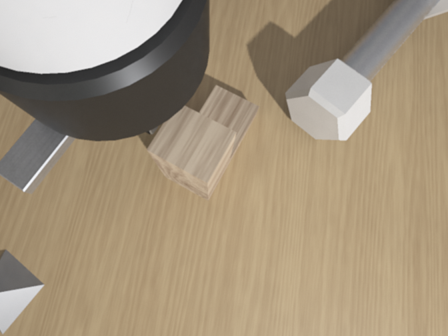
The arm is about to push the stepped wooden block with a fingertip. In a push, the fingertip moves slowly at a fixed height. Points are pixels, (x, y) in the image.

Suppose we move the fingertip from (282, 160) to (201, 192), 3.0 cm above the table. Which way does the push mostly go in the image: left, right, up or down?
left

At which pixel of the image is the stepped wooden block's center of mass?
(202, 149)

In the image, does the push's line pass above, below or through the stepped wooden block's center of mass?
Below it

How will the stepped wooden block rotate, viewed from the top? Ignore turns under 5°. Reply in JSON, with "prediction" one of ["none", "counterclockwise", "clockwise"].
{"prediction": "clockwise"}
